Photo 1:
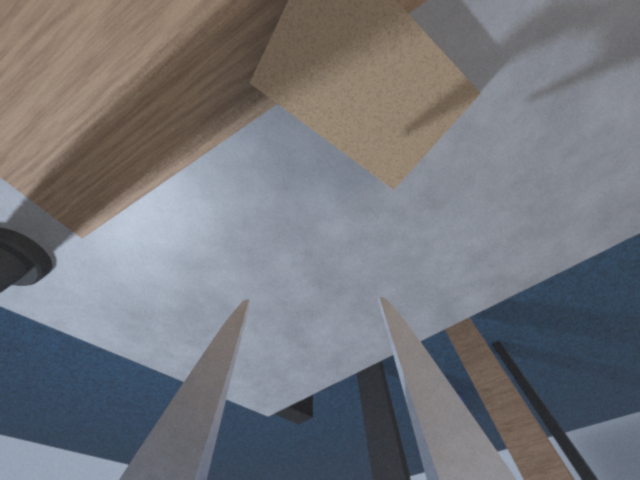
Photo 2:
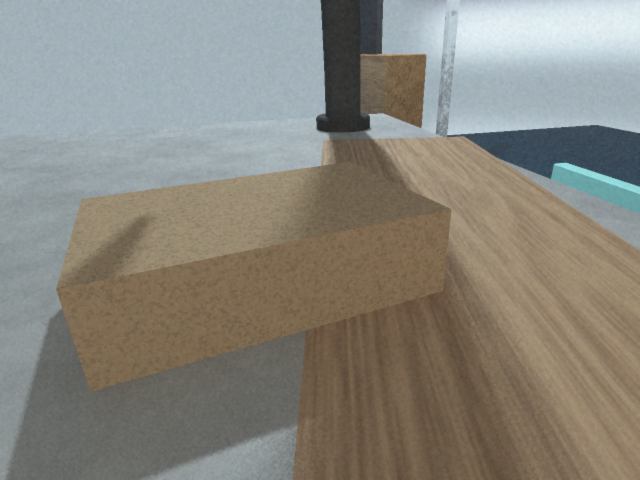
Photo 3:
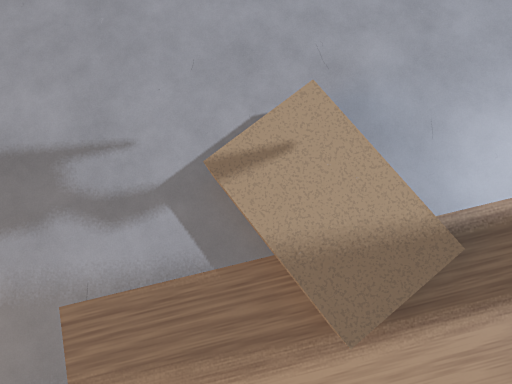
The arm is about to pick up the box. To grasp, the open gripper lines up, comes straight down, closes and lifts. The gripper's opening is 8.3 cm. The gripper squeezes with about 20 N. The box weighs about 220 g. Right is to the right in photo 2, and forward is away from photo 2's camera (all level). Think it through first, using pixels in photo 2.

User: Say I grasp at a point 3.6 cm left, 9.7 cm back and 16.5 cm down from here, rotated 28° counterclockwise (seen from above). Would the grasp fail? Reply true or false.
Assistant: Open fingertips: (17, 290) and (107, 223)
Their height above the table: 2.0 cm
Way in: clear.
Between the pads: nothing. They close 0.4 cm to the side of it.
Answer: true
